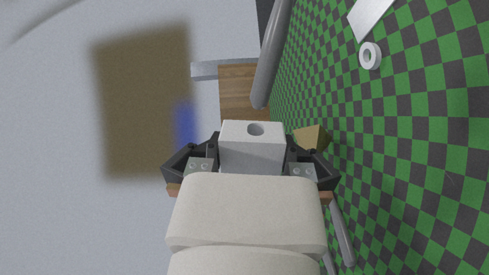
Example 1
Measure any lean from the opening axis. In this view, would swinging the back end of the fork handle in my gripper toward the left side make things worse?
No
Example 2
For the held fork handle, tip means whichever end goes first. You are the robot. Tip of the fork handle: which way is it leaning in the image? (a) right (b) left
b
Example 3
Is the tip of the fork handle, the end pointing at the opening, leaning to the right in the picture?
No
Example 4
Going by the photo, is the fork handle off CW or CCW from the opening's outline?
It's off 14° CCW.
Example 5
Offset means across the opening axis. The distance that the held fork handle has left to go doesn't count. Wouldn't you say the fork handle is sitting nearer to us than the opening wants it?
Yes
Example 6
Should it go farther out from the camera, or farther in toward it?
Farther out from the camera, 4.9 mm.
